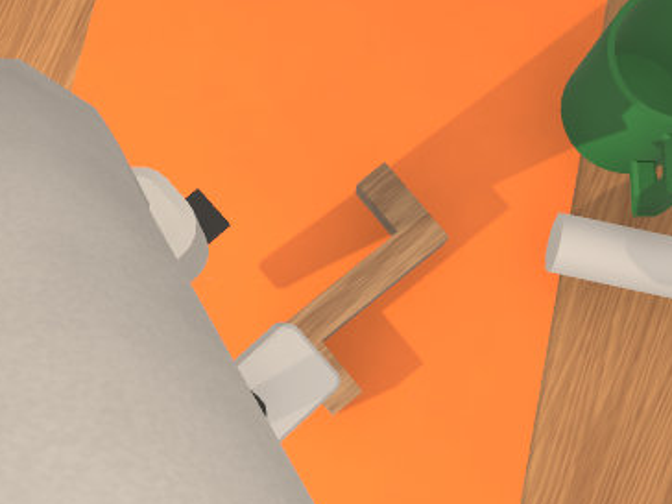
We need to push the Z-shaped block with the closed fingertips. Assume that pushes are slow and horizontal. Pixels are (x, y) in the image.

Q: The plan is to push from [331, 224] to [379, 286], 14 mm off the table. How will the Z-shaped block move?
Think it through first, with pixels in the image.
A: In the image, it goes mostly down.
The center of mass is at [358, 288].
The push's line passes right of the center of mass.
Pushing down, right of the center of mass, turns it clockwise.
Answer: It slides, and turns clockwise by about 15° (seen from above).
